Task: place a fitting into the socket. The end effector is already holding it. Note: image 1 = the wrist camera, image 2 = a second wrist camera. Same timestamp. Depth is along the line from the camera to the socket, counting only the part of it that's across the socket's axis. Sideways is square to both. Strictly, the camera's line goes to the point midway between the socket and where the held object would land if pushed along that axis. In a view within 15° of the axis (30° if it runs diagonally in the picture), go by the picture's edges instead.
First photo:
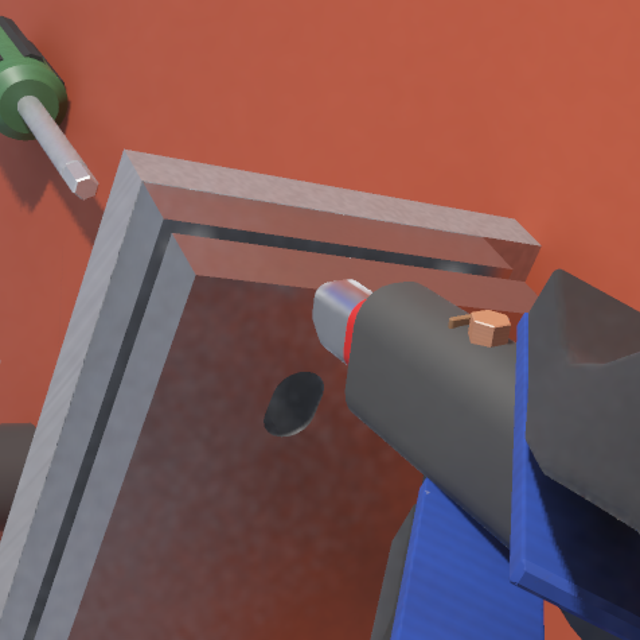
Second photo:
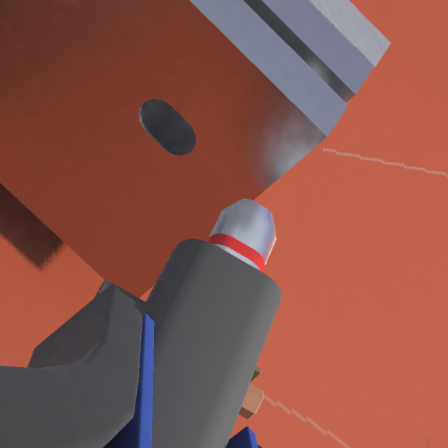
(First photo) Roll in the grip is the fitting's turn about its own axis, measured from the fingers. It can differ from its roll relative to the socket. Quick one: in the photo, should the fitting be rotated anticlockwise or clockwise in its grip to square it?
It should be rotated clockwise in its grip.

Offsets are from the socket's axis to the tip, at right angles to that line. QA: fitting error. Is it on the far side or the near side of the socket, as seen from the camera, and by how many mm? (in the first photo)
Near side, 12.3 mm

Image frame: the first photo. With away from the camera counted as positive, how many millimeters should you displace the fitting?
12.3 mm

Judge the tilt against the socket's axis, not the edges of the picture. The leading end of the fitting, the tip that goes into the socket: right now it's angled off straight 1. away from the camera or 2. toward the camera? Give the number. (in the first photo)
1

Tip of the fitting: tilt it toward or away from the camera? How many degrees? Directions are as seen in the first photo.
Toward, 2°

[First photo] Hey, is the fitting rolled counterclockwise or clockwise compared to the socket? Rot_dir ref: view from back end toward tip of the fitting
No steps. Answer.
counterclockwise

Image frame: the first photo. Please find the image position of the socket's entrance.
(294, 404)

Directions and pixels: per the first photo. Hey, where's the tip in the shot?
(326, 304)

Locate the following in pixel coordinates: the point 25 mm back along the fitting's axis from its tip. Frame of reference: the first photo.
(487, 423)

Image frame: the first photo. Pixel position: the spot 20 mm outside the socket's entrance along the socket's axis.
(370, 533)

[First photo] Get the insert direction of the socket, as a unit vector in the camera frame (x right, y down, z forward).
[-0.49, -0.51, 0.71]

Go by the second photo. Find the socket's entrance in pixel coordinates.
(167, 127)

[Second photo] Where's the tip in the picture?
(255, 211)

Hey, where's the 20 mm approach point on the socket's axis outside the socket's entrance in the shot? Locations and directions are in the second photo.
(86, 214)

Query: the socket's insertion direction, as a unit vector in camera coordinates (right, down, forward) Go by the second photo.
[0.44, -0.58, 0.69]

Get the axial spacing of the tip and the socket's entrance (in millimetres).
3.8 mm

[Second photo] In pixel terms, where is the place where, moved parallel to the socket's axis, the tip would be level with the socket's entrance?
(266, 194)

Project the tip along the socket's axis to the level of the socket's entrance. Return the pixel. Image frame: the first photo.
(312, 283)

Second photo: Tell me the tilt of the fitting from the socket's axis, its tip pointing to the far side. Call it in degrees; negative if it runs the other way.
-8

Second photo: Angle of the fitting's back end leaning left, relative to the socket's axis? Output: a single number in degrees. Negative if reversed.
-9
